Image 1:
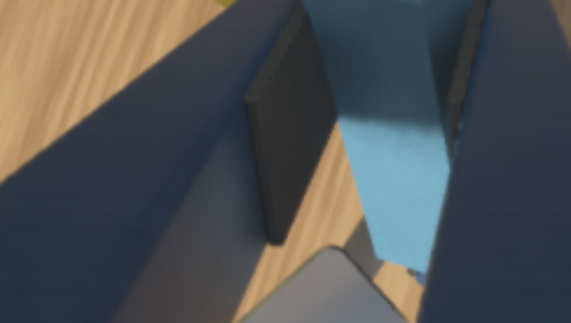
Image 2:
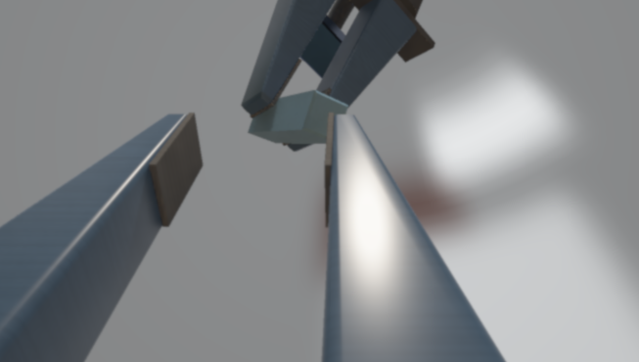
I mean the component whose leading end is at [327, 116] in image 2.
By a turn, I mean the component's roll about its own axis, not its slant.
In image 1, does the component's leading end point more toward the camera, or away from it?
away
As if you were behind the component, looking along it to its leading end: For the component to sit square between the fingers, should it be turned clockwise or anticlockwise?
anticlockwise
